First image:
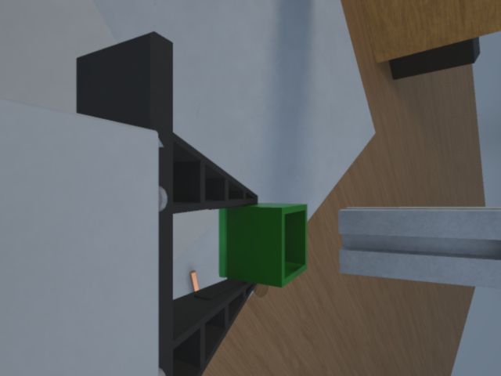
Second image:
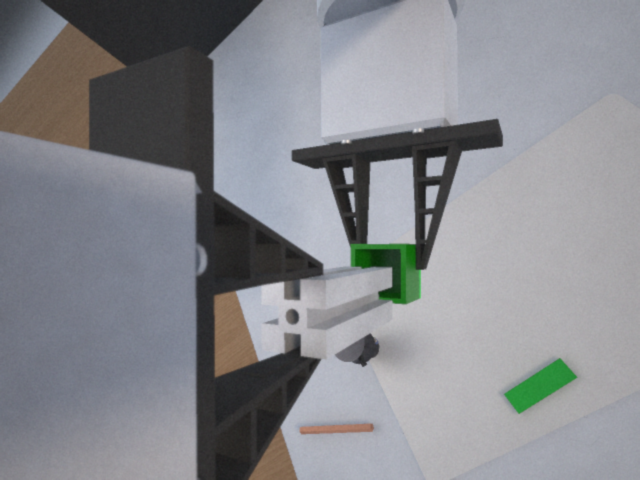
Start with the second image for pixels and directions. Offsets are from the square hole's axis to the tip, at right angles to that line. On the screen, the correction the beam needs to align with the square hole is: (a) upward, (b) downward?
(a) upward

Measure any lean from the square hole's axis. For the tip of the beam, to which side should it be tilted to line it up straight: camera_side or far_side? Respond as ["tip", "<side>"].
["tip", "camera_side"]

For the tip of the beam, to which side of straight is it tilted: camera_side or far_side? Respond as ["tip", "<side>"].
["tip", "far_side"]
